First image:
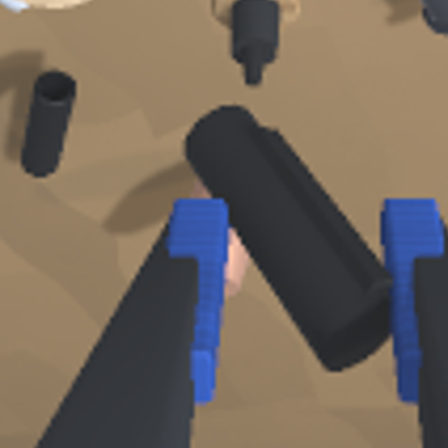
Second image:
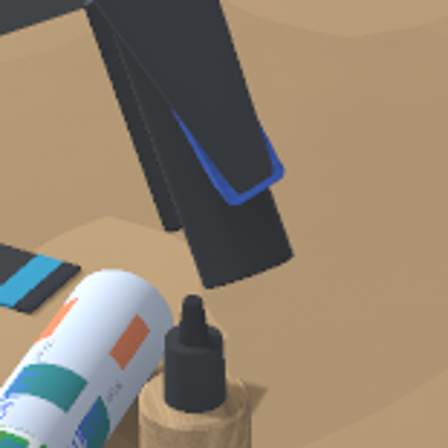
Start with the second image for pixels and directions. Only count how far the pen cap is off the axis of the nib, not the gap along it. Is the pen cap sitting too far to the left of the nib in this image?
No
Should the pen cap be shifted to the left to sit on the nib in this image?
Yes
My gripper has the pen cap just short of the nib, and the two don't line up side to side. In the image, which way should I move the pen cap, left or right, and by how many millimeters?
Left, 7.9 mm
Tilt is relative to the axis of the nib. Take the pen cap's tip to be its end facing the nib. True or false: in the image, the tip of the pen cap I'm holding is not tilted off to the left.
True
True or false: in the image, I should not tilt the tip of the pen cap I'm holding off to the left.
False
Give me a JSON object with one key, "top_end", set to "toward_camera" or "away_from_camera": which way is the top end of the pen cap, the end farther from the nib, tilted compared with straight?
{"top_end": "away_from_camera"}
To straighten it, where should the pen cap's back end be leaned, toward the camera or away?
It should be leaned toward the camera.
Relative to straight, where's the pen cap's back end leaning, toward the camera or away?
It's leaning away from the camera.
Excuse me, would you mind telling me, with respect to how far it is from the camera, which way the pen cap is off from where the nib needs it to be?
Too near the camera
